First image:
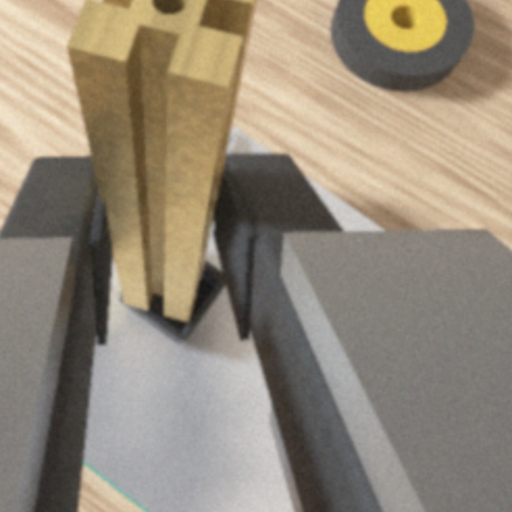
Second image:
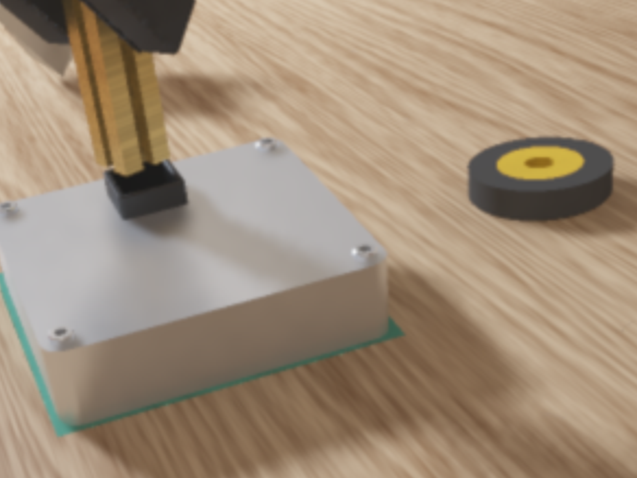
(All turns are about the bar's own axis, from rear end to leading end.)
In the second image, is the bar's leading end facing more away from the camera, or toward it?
Away
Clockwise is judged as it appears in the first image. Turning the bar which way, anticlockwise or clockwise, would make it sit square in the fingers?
Anticlockwise
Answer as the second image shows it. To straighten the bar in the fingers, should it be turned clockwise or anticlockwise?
Anticlockwise
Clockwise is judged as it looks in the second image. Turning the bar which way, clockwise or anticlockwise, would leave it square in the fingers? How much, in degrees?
Anticlockwise, 17.8 deg
